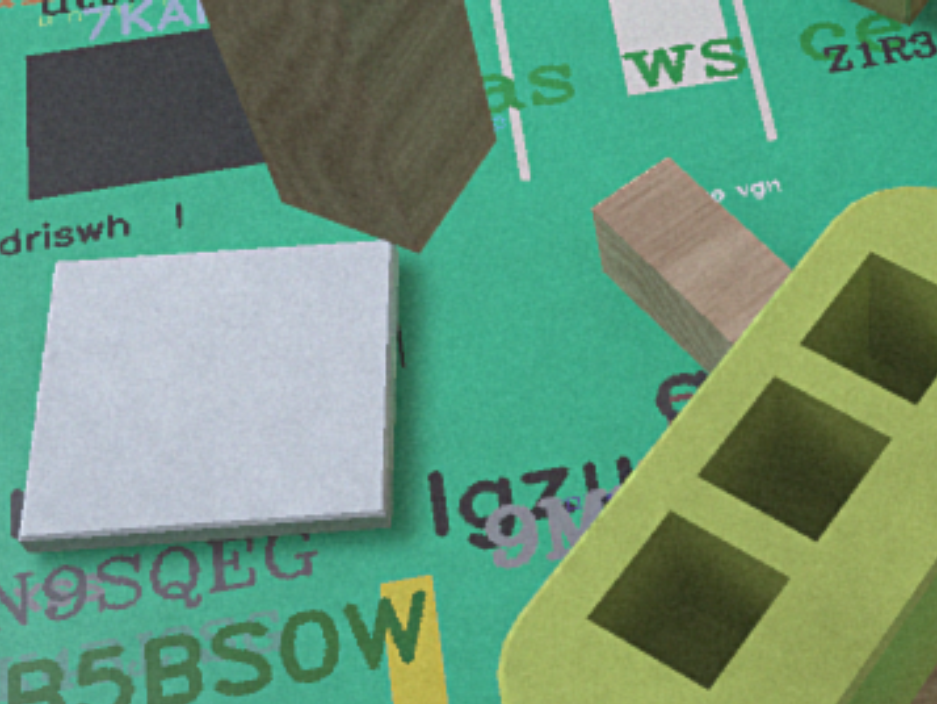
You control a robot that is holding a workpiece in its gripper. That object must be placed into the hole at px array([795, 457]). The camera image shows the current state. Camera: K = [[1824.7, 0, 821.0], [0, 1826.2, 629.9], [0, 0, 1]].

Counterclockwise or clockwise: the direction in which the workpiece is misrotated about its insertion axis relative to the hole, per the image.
counterclockwise
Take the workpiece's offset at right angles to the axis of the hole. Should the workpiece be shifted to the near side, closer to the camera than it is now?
Yes
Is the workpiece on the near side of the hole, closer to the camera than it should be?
No
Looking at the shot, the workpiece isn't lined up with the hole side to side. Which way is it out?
Left
